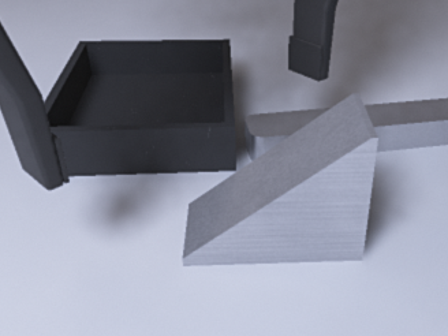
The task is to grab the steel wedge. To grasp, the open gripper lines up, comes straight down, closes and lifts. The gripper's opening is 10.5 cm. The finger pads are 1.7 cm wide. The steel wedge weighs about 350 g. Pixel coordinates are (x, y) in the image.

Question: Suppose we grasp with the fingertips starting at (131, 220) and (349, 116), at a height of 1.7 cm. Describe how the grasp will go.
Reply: It slips out of the fingers as they lift.
